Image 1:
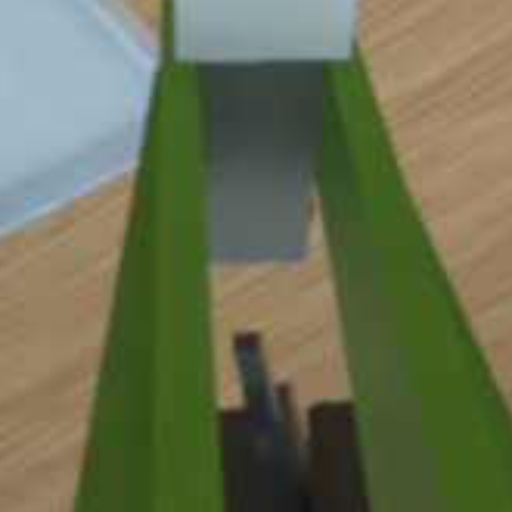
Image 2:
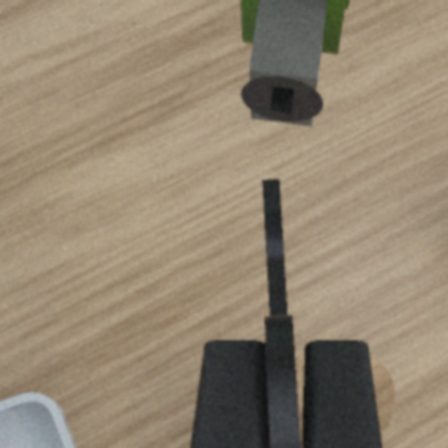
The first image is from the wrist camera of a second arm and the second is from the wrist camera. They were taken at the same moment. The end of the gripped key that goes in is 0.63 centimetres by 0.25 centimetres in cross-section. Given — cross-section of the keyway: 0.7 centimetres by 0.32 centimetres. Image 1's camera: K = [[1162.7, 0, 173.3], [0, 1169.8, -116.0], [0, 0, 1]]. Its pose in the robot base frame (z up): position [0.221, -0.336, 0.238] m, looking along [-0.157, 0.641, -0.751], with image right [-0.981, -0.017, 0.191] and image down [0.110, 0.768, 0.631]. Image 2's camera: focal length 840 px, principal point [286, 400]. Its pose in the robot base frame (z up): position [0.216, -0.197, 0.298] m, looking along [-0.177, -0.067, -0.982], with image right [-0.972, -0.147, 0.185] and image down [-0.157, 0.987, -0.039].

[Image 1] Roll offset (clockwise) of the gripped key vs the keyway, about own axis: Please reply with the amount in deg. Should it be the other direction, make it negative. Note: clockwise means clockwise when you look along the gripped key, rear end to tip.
-2

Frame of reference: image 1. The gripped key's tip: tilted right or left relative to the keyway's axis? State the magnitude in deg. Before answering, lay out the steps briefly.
Tip at [246, 341]
20 mm back along its center line: [276, 461]
If it were straight, that would be at [240, 461]
The difference has a component of 35.9 px right
At about 9.77 px/mm, that's 35.9 / 9.77 = 3.7 mm
Its rear end leans asin(3.7 / 20) = 11° that way, so its tip points left
=> Left, 11°

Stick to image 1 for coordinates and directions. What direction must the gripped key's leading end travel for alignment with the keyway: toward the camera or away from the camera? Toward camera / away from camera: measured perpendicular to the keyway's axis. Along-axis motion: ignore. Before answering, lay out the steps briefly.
Image 1: tip at [246, 341], keyway at [245, 201]
Image 2: tip at [271, 181], keyway at [282, 99]
Let g be the gap along the axis, d the offset away from image 1's camera, and s the offset to the right in image 1
s ≈ 0.6 mm
In image 1 it looks 12.5 mm out along the axis: 0.66 g - 0.75 d = 12.5
In image 2 it looks 10.8 mm out along the axis: 0.87 g + 0.49 d - 0.08 s = 10.8
Solving: g = 14.6 mm, d = -3.8 mm
=> Away

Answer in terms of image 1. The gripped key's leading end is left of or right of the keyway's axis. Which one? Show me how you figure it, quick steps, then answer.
Tip at [246, 341], keyway at [245, 201]
Gap along the axis ≈ 14.6 mm
Pushed straight in, it lands at [251, 235]
Its miss has a component of 7.4 px right
Scale that way ≈ 11.4 px/mm
Offset = 7.4 / 11.4 = 0.6 mm
=> Right

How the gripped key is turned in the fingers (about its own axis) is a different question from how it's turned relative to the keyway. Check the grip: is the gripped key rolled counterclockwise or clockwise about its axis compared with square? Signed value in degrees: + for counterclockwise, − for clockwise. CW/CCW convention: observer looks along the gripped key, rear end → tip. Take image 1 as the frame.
+1
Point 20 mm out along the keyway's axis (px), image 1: [239, 341]
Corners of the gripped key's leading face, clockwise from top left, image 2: [261, 179], [279, 178], [280, 184], [262, 185]
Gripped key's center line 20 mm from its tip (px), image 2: [279, 320]
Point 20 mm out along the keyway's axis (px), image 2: [264, 228]
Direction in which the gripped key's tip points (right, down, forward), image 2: [-0.06, -0.98, 0.18]
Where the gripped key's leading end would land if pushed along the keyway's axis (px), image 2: [284, 86]
